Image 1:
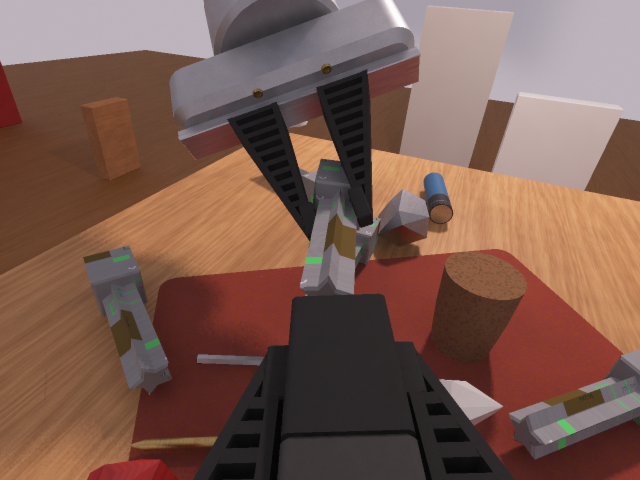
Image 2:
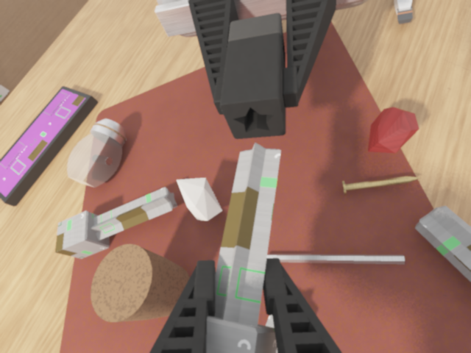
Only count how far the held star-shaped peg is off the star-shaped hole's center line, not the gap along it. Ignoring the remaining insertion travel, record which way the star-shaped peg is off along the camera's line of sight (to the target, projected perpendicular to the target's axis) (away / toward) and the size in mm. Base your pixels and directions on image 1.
Away, 2.0 mm

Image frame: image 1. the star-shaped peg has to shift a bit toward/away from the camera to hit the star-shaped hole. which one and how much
toward, 2.0 mm

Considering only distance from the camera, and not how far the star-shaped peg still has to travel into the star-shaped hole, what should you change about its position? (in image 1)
Move it closer to the camera

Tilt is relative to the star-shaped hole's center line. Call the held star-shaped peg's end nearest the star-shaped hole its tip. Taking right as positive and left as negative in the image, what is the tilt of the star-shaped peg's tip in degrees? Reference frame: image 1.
-6°

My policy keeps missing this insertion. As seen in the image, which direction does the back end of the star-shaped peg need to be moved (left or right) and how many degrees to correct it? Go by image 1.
Left, 6 degrees

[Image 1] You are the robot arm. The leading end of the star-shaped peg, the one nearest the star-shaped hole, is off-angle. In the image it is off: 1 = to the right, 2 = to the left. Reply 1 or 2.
2

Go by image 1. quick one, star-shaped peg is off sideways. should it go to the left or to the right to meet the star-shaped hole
to the right
